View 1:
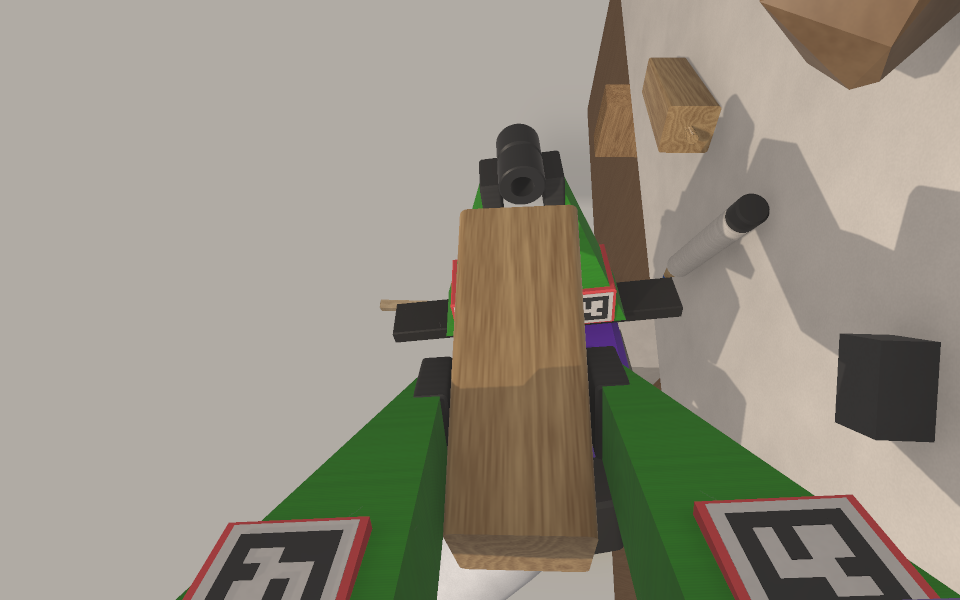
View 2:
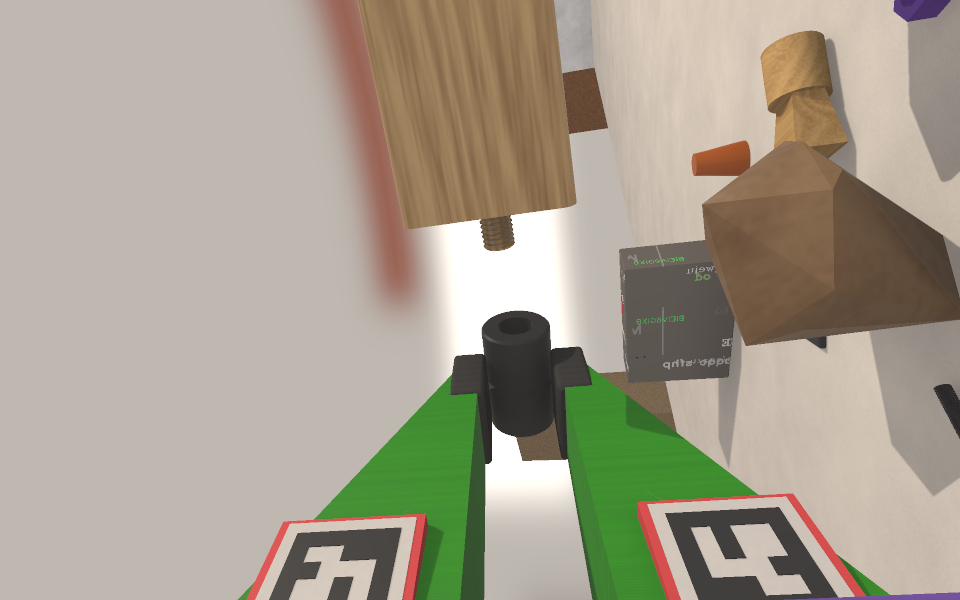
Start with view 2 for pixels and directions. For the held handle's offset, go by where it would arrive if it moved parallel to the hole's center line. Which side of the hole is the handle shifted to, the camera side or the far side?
The far side, 1.5 mm.
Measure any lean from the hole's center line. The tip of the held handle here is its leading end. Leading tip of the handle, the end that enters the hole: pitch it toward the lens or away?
Toward the lens
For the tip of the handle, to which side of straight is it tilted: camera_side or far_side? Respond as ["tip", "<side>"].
["tip", "far_side"]
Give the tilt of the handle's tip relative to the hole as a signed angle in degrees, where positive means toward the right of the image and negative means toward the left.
+3°
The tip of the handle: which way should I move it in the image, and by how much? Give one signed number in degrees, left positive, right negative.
3°
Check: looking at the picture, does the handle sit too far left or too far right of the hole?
Too far left
